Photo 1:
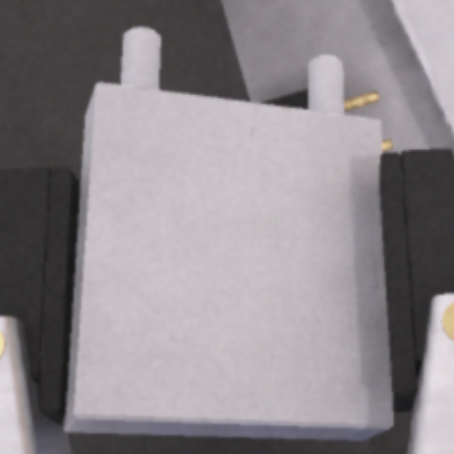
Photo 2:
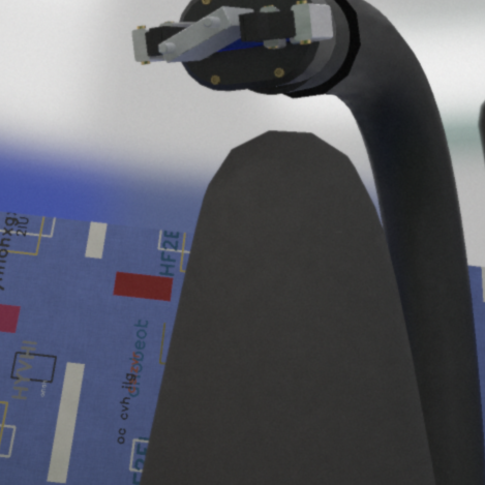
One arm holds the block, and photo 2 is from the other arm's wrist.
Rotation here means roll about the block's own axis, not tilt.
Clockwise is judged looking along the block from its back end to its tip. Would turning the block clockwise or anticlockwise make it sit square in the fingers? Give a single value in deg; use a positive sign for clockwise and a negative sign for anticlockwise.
-20
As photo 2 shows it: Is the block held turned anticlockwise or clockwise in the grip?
Anticlockwise
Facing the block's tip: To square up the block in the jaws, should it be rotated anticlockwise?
No
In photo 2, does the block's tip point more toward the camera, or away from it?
Toward
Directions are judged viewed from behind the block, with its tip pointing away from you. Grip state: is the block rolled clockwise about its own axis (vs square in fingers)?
Yes
